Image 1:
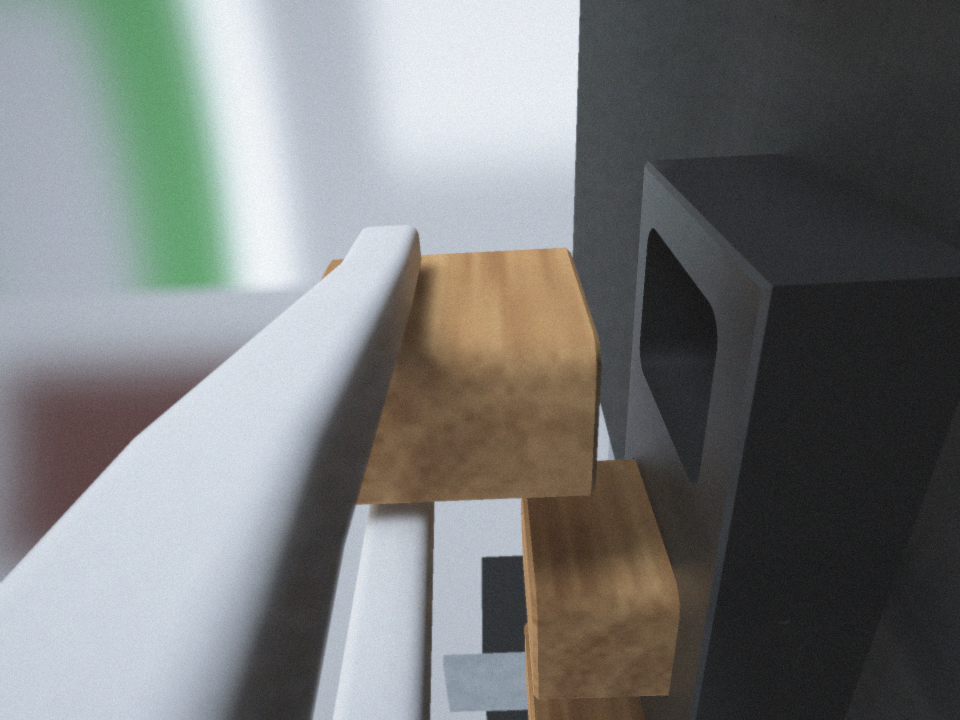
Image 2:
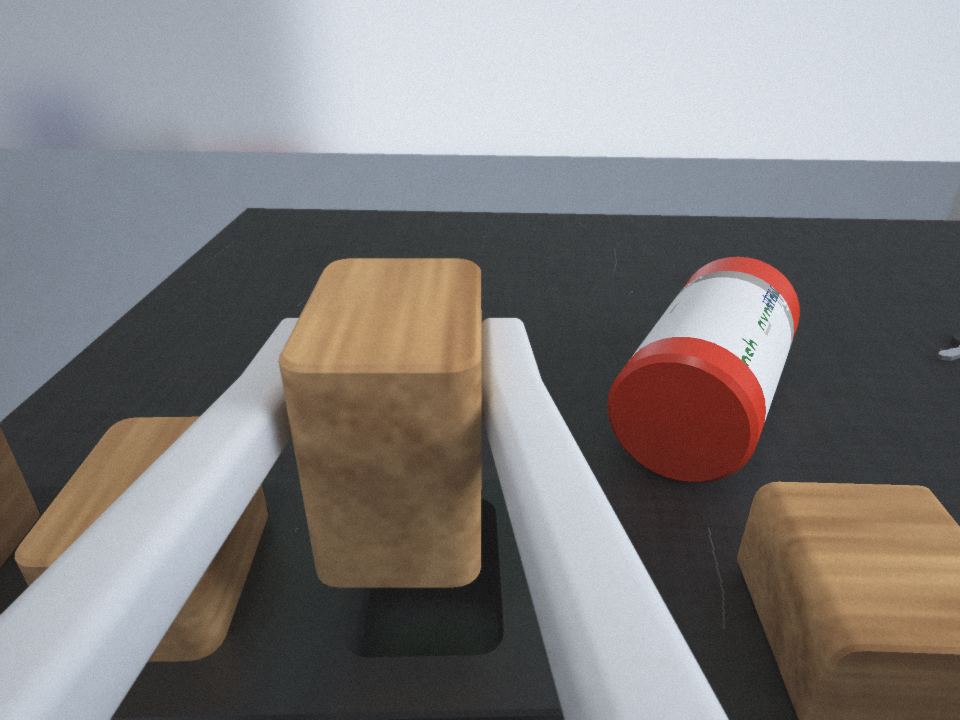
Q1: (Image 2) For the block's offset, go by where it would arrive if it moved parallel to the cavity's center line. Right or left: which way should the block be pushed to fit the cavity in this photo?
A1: It should be pushed to the right.
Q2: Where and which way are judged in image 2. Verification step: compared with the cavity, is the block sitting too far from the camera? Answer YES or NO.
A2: YES
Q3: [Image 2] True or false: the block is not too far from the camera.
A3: False
